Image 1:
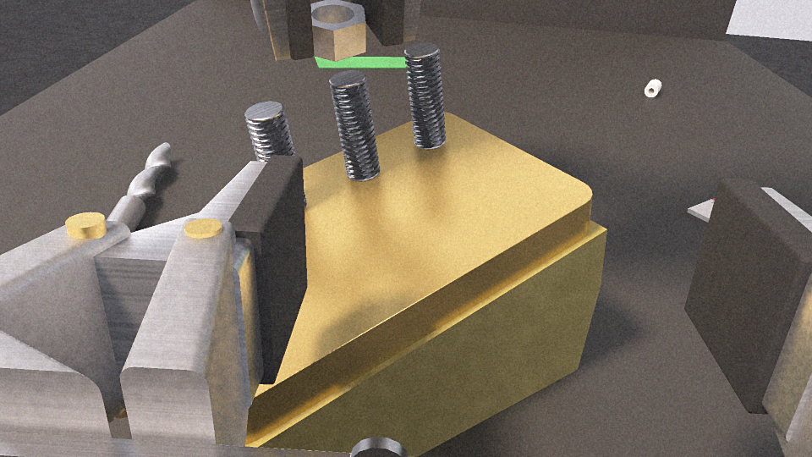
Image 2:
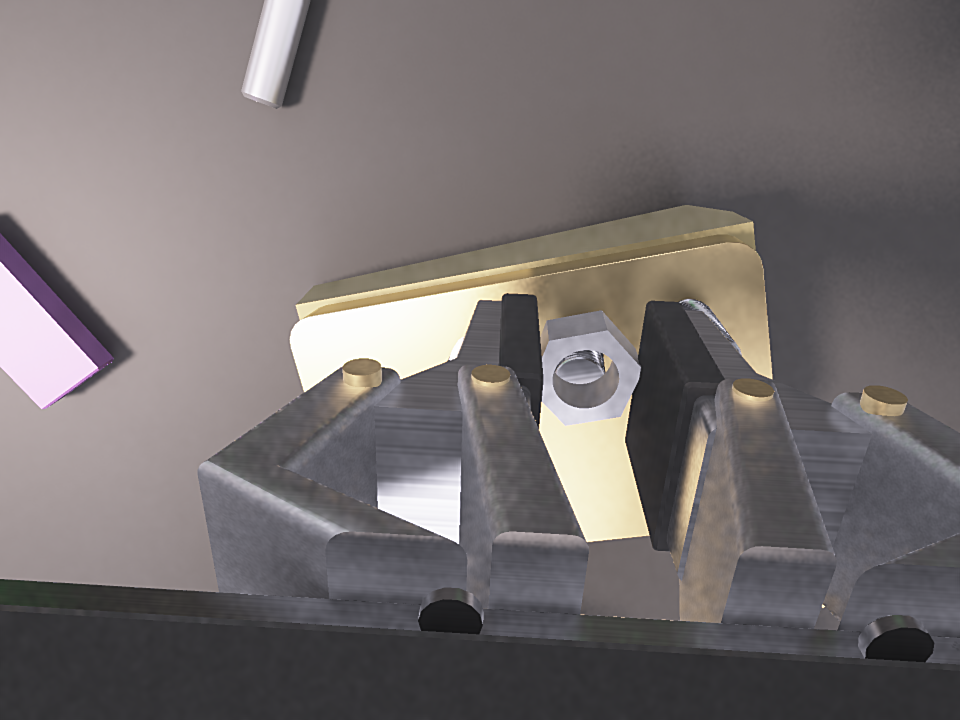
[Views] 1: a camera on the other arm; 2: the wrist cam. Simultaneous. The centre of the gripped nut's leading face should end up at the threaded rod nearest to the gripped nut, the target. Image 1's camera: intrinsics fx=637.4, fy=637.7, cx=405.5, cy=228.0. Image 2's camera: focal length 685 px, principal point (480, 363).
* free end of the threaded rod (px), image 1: (347, 77)
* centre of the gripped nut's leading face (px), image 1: (334, 44)
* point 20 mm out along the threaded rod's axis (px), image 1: (334, 0)
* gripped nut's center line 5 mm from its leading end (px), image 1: (333, 26)
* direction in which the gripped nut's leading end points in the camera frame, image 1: [-0.04, 0.73, 0.69]
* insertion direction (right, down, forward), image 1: [0.10, 0.79, 0.61]
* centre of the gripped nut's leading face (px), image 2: (581, 356)
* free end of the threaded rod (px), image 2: (579, 382)
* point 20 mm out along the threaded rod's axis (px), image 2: (579, 425)
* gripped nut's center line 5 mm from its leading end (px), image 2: (583, 369)
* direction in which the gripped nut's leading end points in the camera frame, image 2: [0.04, -0.45, 0.89]
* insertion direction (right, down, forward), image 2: [0.13, -0.31, 0.94]
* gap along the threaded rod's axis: 6.6 mm
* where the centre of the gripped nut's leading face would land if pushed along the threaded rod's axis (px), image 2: (580, 345)
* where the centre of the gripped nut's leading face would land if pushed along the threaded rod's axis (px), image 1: (338, 68)
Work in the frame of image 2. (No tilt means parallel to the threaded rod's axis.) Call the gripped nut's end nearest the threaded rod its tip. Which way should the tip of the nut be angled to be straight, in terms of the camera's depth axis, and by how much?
Away from the camera, 9°
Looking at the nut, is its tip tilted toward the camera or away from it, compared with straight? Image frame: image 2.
toward
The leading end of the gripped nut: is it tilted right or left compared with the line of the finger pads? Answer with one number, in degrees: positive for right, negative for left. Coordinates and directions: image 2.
0
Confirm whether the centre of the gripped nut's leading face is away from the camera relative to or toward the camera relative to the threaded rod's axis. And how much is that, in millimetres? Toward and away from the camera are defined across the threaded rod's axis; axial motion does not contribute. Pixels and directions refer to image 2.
7.1 mm toward
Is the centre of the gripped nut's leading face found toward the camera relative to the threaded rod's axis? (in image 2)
yes
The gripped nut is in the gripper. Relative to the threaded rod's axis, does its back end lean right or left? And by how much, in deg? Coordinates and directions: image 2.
4° right
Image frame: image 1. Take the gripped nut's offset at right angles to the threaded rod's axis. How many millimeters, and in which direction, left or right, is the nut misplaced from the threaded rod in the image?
1.9 mm, left
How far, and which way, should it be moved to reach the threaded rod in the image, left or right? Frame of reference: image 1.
1.9 mm right
